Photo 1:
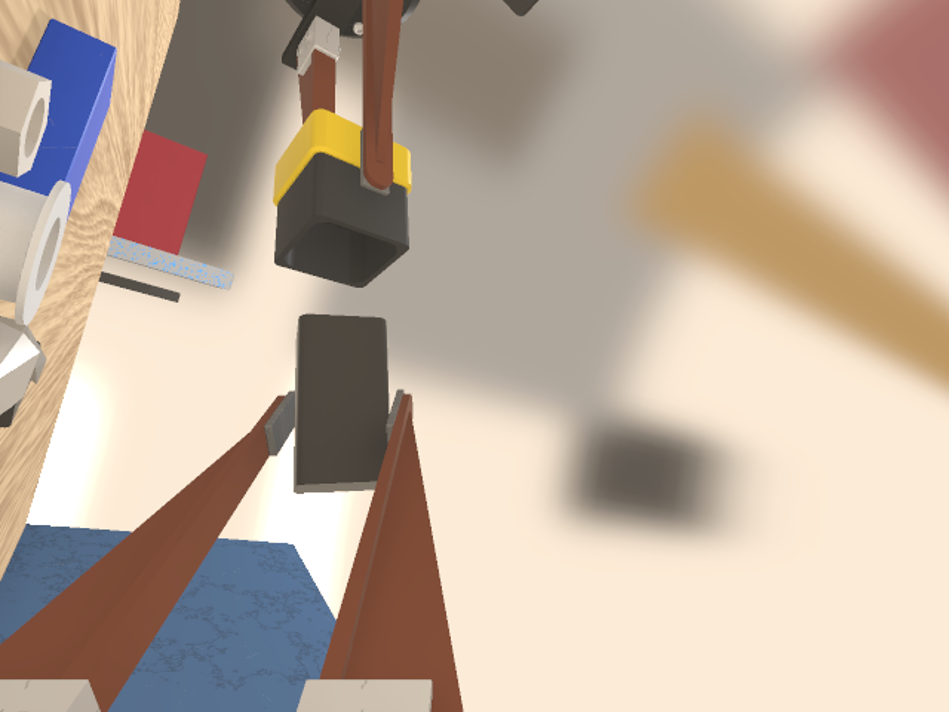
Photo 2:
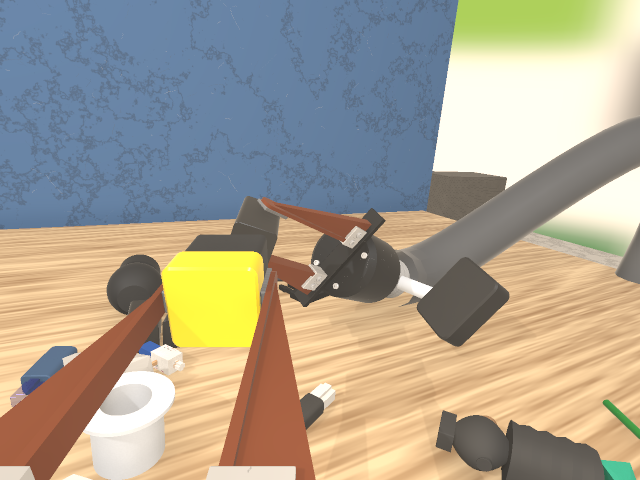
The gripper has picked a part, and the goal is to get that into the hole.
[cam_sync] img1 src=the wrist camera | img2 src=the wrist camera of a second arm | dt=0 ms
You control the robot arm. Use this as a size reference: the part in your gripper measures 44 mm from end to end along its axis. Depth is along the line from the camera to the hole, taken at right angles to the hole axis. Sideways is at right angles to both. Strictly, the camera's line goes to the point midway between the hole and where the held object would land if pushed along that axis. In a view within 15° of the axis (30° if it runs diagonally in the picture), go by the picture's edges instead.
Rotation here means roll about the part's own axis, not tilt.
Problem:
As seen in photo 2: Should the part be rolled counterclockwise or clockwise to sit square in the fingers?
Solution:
clockwise
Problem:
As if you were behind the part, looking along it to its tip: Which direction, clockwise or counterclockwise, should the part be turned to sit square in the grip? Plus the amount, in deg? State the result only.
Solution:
20 degrees counterclockwise
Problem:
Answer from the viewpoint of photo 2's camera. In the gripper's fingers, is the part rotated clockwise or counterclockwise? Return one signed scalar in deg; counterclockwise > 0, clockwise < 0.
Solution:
+20
